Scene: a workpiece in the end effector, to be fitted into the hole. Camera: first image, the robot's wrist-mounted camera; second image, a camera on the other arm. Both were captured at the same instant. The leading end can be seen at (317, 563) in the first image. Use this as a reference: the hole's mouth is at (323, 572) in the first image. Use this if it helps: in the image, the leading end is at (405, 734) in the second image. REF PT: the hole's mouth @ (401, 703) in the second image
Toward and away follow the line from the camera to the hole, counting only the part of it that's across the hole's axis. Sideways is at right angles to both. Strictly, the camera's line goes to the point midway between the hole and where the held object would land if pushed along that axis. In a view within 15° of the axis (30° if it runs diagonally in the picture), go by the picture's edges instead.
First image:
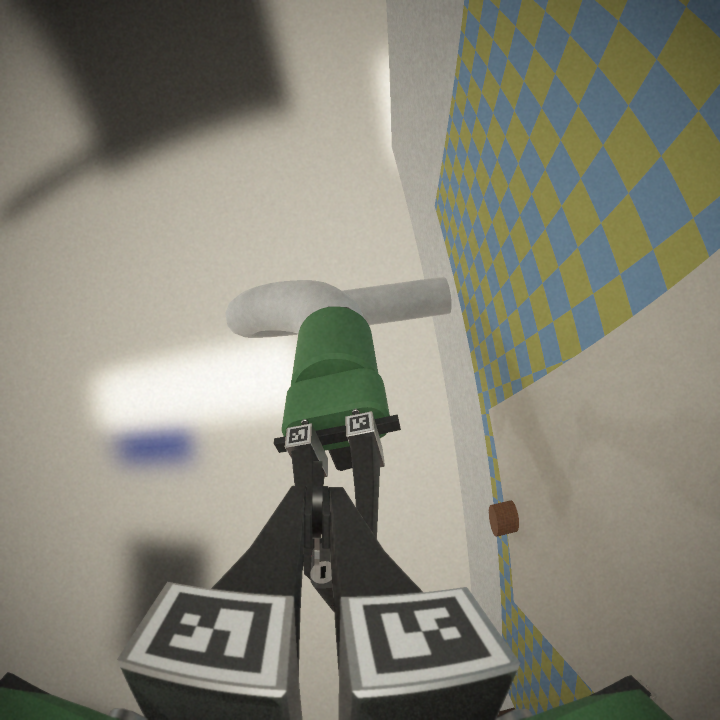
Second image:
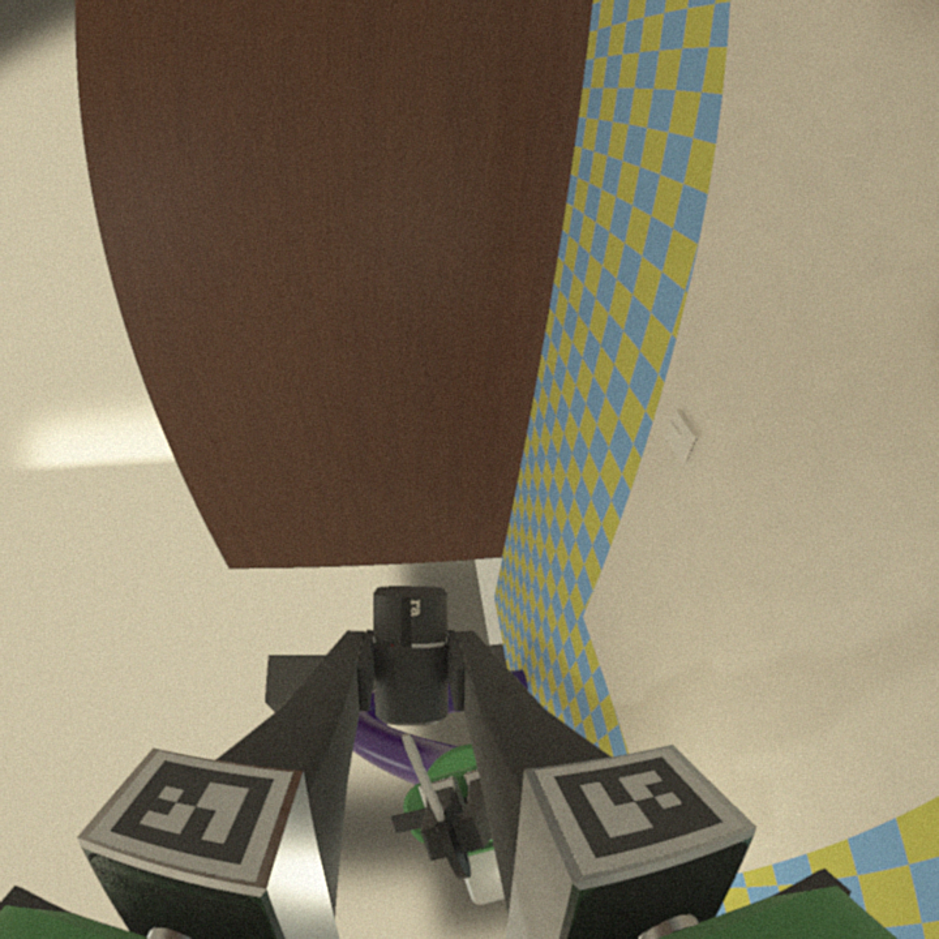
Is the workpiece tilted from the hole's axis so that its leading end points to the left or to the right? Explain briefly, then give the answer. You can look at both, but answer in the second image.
Leading end at (405, 734)
50 mm back along its center line: (459, 853)
If it were straight, that would be at (411, 861)
The difference has a component of 47.8 px to the right
At about 3.08 px/mm, that's 47.8 / 3.08 = 15.5 mm
Its rear end leans asin(15.5 / 50) = 18° that way, so its leading end points to the left
Final answer: left
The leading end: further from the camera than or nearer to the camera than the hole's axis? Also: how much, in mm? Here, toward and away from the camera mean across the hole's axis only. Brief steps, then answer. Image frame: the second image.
The second image: leading end at (405, 734), hole at (401, 703)
The first image: leading end at (317, 563), hole at (323, 572)
Let g be the gap along the axis, d the offset away from the second image's camera, and s the offset to the right in the second image
s ≈ 0.8 mm
In the second image it looks 9.5 mm out along the axis: 0.94 g - 0.35 d = 9.5
In the first image it looks -0.2 mm across the axis (right is positive): -0.52 d + 0.86 s = -0.2
Solving: g = 10.7 mm, d = 1.7 mm
Final answer: further, 1.7 mm
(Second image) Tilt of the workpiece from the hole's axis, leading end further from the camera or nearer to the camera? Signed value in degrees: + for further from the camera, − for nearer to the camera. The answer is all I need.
0
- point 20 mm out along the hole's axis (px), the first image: (308, 549)
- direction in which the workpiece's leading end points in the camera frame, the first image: [-0.09, 0.88, 0.46]
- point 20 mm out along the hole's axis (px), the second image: (404, 763)
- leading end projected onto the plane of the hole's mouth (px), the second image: (404, 701)
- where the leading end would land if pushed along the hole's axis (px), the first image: (324, 575)
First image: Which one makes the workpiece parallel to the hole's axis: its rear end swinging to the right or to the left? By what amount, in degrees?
left, 15°
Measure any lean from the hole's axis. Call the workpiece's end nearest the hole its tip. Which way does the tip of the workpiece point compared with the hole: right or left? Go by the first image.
Left
